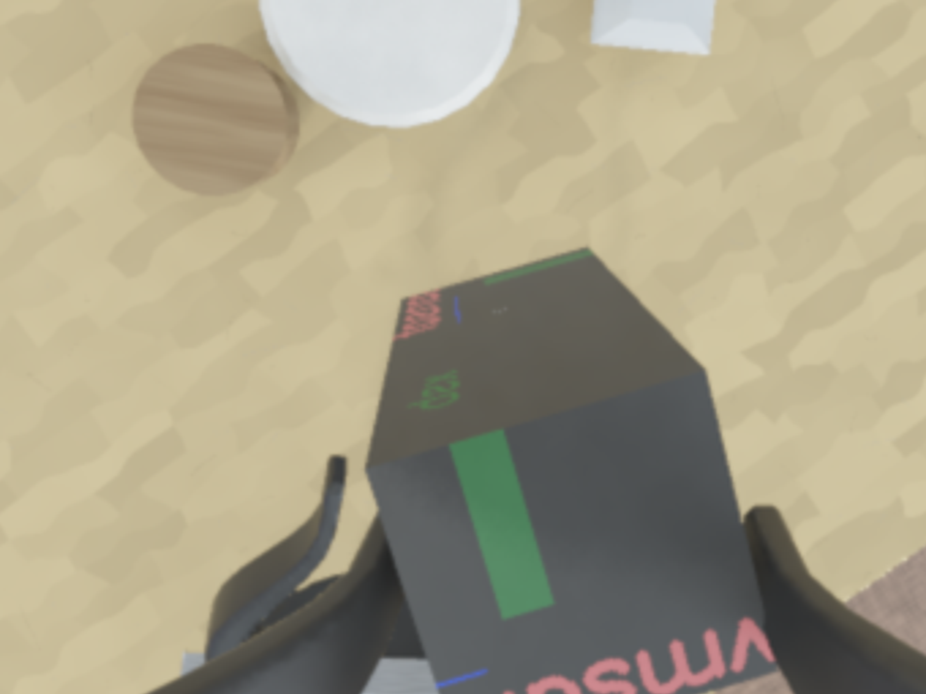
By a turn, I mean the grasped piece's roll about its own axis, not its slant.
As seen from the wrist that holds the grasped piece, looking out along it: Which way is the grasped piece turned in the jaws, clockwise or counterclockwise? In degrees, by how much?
15° counterclockwise
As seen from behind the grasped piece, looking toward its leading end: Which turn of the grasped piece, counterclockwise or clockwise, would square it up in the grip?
Clockwise
